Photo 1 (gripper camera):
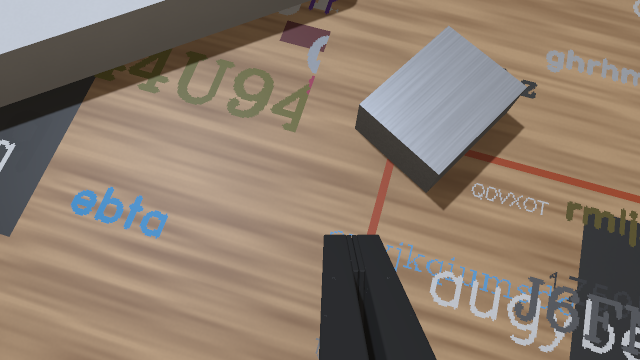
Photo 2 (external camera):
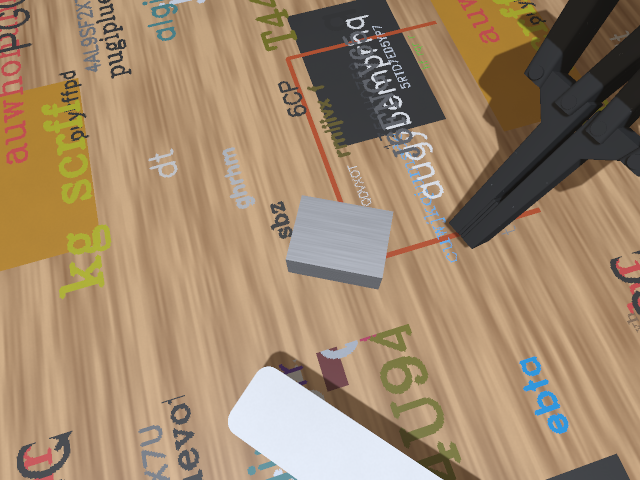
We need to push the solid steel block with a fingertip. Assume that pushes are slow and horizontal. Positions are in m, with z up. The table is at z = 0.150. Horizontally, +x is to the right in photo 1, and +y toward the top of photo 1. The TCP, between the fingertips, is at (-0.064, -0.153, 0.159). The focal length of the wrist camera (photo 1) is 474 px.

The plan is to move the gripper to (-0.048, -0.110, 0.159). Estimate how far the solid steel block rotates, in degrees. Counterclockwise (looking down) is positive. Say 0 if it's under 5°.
-15

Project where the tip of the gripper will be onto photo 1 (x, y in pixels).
(401, 120)

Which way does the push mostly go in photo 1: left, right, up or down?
up

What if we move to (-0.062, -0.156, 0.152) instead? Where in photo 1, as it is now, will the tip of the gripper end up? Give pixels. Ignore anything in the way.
(358, 281)

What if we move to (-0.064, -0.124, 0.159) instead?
(348, 163)

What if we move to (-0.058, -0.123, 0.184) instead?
(380, 121)
